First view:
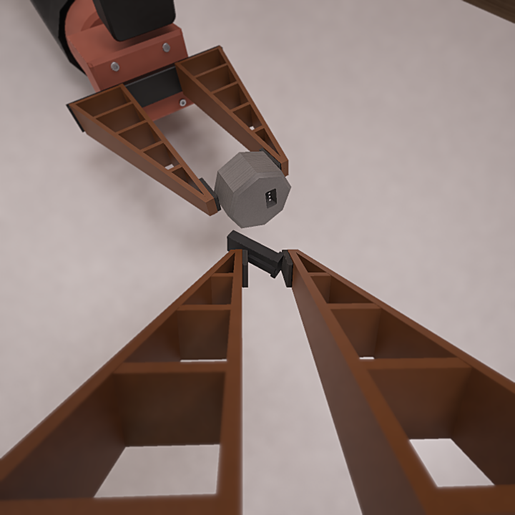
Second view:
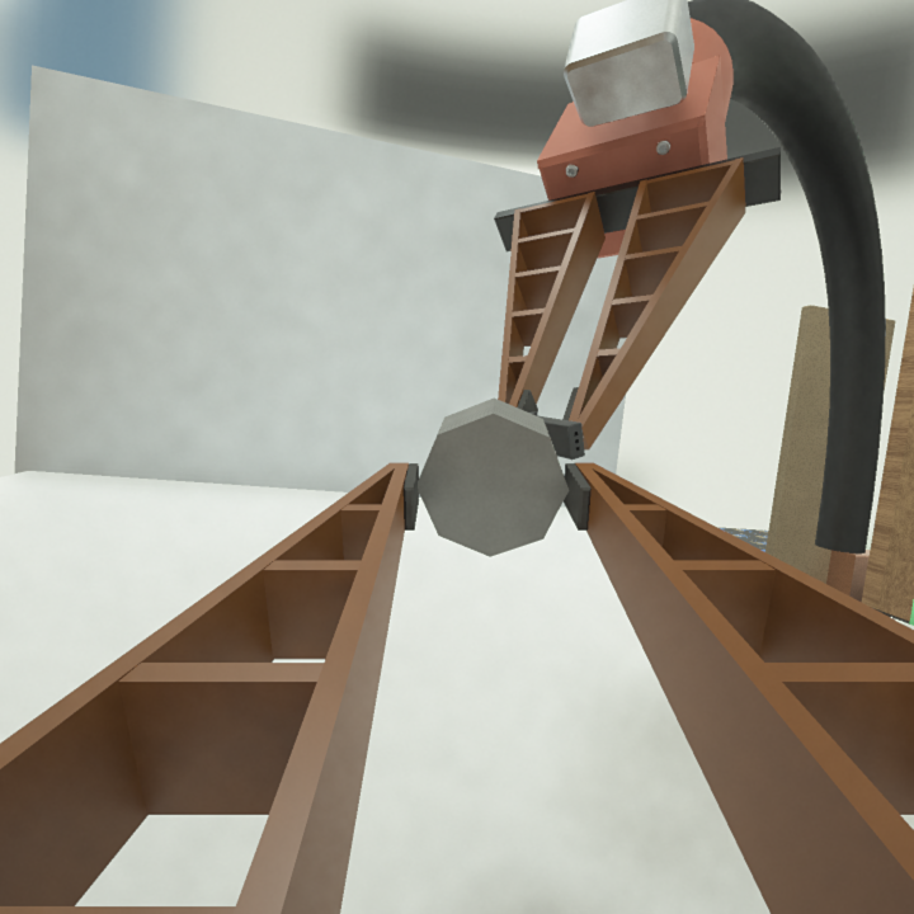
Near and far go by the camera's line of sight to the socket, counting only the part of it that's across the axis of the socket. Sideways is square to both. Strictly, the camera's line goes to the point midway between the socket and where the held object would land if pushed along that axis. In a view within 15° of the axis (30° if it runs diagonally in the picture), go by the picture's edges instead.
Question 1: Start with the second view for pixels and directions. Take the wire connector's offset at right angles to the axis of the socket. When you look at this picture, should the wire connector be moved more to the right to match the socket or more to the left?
left
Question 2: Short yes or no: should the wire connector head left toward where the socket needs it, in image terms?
Yes
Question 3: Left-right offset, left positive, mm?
-25.8 mm
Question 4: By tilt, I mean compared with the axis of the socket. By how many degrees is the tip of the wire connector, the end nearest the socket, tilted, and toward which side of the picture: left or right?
30.5° to the right
